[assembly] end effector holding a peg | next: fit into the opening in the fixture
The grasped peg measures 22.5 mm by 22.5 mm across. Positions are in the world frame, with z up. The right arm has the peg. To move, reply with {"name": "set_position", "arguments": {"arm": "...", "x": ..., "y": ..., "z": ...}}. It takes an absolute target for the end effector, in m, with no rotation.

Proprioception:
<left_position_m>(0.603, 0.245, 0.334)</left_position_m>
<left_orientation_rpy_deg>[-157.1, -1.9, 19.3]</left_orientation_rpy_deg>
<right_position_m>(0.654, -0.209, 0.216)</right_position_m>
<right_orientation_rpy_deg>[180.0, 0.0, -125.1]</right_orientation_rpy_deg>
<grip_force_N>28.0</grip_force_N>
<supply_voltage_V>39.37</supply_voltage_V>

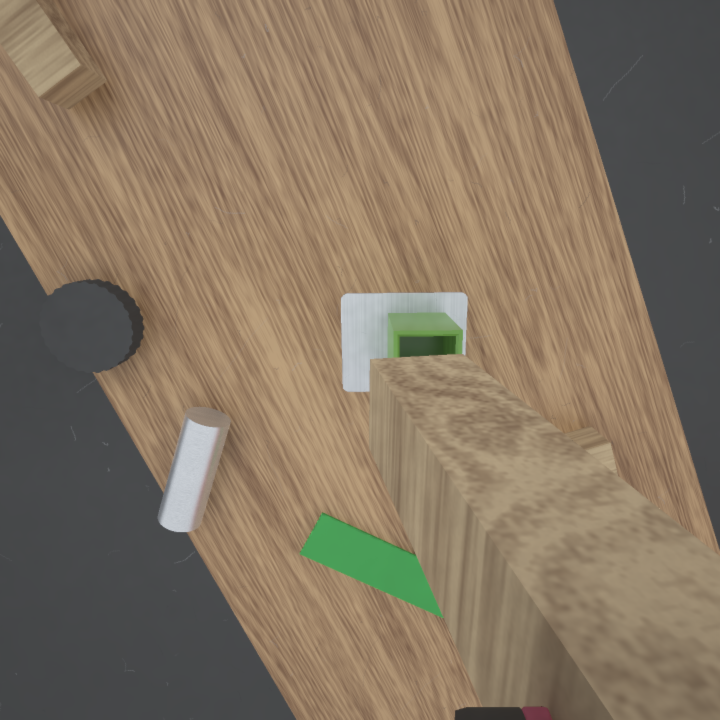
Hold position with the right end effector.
{"name": "set_position", "arguments": {"arm": "right", "x": 0.654, "y": -0.209, "z": 0.216}}
